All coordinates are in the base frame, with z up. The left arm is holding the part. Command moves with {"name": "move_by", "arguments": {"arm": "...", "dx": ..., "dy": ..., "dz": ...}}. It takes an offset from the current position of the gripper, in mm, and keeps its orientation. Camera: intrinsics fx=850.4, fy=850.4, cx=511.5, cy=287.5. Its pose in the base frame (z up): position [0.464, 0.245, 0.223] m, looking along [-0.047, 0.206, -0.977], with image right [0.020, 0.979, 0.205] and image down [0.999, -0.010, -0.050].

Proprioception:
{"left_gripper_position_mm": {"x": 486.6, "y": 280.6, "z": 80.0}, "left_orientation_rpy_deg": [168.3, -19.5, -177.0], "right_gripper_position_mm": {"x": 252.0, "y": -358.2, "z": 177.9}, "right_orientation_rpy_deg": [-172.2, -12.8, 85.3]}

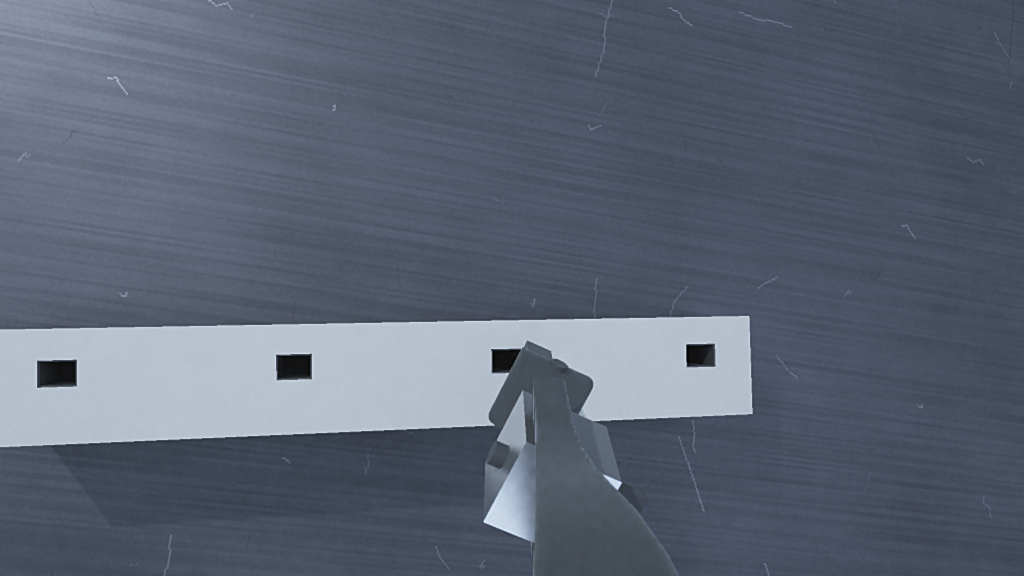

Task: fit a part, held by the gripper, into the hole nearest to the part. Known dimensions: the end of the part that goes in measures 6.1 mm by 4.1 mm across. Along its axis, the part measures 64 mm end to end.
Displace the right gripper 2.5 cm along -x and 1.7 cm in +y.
{"name": "move_by", "arguments": {"arm": "right", "dx": -25.0, "dy": 17.0, "dz": 0.0}}

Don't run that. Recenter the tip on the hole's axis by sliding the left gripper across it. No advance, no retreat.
{"name": "move_by", "arguments": {"arm": "left", "dx": 1.9, "dy": -5.6, "dz": 0.0}}
